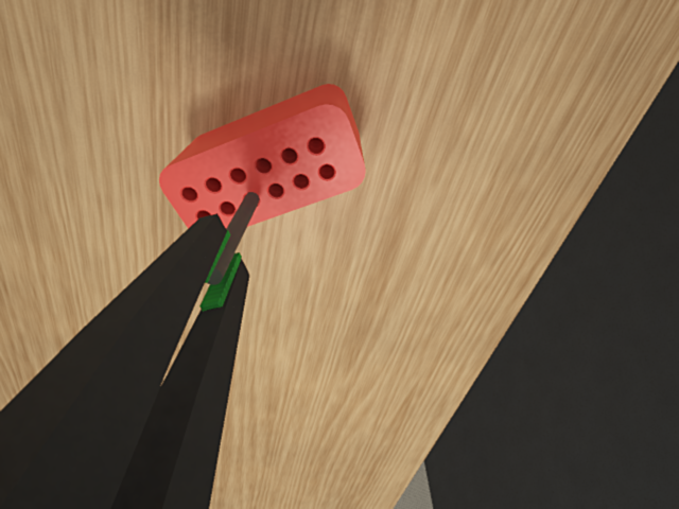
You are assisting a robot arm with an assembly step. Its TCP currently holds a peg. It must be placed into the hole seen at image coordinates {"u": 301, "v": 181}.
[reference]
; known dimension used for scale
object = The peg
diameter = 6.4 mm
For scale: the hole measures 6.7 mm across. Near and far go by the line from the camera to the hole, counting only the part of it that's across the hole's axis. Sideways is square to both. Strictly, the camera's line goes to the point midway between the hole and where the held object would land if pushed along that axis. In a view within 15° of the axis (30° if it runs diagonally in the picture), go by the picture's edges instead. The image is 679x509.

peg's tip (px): (252, 198)
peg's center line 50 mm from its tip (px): (220, 258)
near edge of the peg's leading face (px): (254, 192)
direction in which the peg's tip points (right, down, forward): [-0.01, -0.51, 0.86]
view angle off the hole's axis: 23°
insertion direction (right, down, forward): [-0.02, -0.55, 0.83]
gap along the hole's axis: 4.4 mm
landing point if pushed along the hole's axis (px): (254, 194)
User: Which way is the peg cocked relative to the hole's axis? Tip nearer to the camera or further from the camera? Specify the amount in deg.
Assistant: further, 2°
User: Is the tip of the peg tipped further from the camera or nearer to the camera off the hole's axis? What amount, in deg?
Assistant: further, 2°
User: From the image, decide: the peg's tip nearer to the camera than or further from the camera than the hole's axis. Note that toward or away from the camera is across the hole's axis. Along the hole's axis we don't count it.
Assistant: further
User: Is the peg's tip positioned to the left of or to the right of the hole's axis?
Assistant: left
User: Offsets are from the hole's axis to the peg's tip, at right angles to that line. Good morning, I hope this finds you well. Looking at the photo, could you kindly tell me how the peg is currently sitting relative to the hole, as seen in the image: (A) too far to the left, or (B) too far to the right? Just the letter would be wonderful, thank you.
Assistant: A
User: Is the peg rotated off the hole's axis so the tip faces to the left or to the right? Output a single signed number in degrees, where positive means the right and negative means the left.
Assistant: 2
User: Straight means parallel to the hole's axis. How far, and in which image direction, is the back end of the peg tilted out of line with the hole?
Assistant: 2° to the left
